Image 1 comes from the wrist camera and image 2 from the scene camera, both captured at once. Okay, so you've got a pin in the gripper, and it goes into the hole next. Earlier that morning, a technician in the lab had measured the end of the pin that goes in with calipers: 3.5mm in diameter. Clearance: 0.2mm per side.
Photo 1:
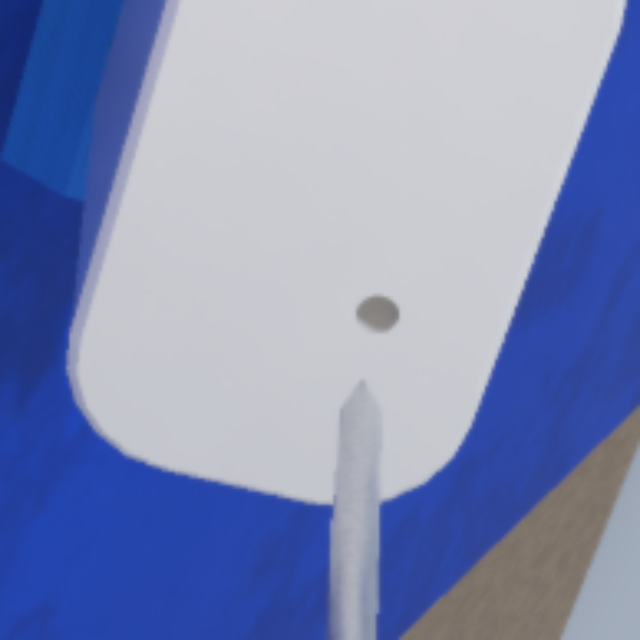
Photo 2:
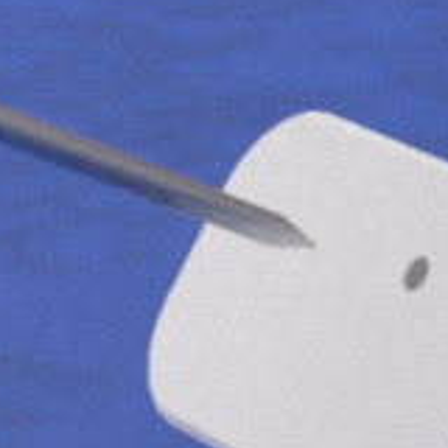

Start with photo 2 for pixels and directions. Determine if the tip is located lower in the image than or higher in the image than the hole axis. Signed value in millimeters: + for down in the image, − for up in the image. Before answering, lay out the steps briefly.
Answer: Tip at (315, 246), hole at (416, 273)
Gap along the axis ≈ 12.2 mm
Pushed straight in, it lands at (405, 293)
Its miss has a component of 22.7 px down in the image
Scale that way ≈ 9.83 px/mm
Offset = 22.7 / 9.83 = 2.3 mm
Final answer: 2.3
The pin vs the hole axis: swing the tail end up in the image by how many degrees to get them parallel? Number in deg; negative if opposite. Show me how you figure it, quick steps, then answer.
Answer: Tip at (315, 246)
30 mm back along its center line: (68, 150)
If it were straight, that would be at (80, 122)
The difference has a component of 30.2 px down in the image
At about 10.42 px/mm, that's 30.2 / 10.42 = 2.9 mm
Its tail end leans asin(2.9 / 30) = 6° that way, so its tip points up in the image
Final answer: 6
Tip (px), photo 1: (362, 381)
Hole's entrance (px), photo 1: (377, 314)
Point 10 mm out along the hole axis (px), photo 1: (386, 375)
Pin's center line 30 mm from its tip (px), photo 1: (351, 607)
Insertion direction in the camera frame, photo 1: [-0.02, -0.37, 0.93]
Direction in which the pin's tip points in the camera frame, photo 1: [0.08, -0.35, 0.93]
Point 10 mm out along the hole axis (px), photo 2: (342, 234)
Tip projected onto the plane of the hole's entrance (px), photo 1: (352, 306)
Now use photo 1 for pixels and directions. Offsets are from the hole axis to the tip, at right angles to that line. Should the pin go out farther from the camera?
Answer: Yes
